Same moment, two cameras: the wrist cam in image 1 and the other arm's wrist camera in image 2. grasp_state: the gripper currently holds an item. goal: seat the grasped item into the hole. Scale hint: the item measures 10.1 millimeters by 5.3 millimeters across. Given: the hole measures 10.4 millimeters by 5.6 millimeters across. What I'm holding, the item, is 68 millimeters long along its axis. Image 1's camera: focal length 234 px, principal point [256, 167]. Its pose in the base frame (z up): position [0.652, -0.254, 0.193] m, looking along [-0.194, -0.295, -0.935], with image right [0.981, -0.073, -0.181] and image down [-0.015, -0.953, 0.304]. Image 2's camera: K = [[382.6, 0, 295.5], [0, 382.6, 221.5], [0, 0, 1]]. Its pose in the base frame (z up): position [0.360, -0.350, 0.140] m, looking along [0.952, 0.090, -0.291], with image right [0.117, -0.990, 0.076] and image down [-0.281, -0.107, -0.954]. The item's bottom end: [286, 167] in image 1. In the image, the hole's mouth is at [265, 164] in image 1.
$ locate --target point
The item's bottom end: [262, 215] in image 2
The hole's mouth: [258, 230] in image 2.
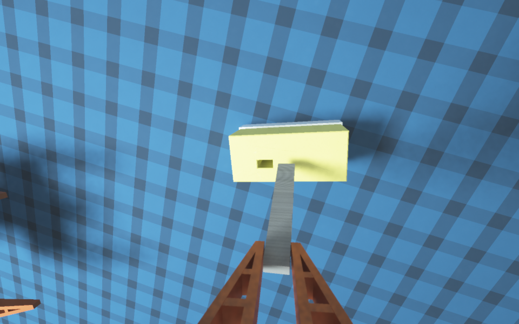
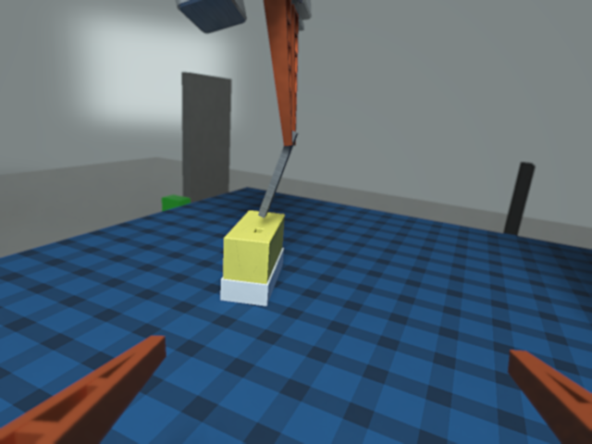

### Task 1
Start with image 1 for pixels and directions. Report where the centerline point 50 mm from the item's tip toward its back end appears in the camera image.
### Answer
[279, 231]
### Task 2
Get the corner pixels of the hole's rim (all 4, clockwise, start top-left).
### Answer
[257, 160], [272, 159], [273, 168], [257, 168]
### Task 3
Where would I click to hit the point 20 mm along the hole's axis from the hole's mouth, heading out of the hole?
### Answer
[260, 174]
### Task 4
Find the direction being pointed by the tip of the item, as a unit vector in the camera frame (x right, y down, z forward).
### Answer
[0.16, -0.57, 0.81]
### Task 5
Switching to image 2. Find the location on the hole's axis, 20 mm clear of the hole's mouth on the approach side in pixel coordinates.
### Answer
[259, 204]
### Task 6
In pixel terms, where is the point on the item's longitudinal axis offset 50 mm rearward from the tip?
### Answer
[285, 155]
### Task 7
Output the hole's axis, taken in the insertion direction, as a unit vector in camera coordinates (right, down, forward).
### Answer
[-0.08, 0.95, 0.29]
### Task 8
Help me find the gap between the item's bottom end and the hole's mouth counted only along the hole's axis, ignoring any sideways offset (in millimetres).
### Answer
8 mm
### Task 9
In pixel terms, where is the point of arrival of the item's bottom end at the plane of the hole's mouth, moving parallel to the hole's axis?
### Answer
[261, 224]
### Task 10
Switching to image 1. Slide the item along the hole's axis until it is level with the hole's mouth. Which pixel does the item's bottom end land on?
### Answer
[287, 163]
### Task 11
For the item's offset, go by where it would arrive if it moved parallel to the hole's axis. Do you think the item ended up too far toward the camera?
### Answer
Yes
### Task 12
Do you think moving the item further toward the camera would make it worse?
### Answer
Yes
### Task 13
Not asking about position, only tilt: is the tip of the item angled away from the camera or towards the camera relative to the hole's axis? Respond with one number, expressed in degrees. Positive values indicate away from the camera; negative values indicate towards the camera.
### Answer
-16
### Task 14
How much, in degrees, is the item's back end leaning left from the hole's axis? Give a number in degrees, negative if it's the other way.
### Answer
-6
